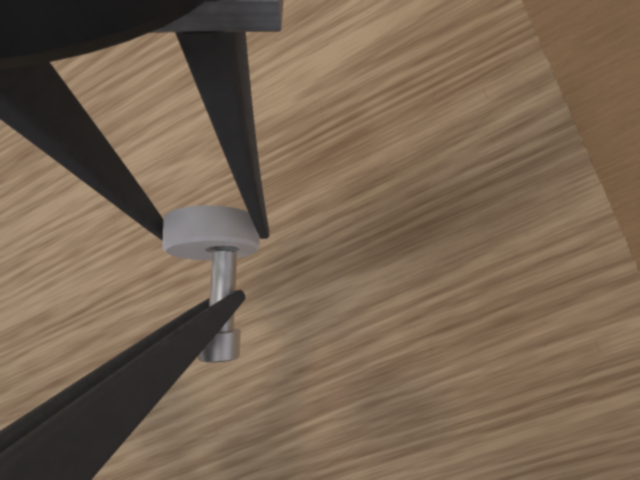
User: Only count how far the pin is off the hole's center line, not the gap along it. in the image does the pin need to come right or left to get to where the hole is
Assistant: left

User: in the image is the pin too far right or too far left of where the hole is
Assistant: too far right

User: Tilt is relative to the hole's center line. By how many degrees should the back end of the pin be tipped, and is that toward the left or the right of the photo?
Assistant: 3°, toward the right.

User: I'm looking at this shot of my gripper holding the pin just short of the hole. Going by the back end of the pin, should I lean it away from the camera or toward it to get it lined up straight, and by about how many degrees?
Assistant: Toward the camera, 5°

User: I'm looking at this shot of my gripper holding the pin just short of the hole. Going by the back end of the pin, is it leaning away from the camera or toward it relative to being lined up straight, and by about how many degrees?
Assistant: Away from the camera, 5°
